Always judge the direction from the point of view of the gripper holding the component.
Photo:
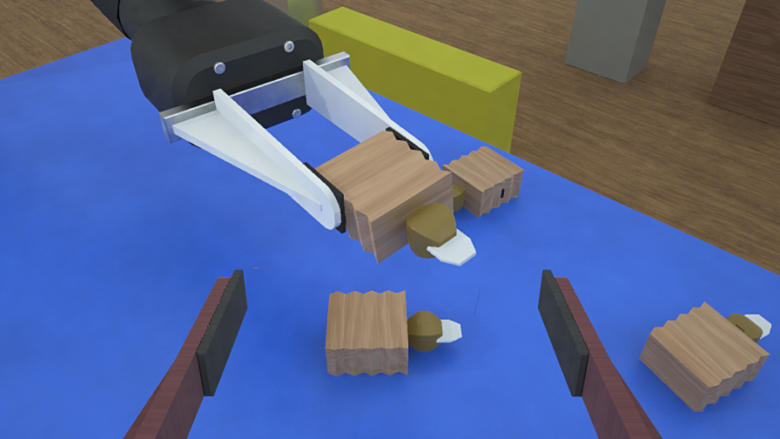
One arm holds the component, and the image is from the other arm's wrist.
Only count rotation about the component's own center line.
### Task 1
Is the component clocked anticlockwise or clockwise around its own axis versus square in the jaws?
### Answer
clockwise
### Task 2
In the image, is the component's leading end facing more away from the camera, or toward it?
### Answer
toward
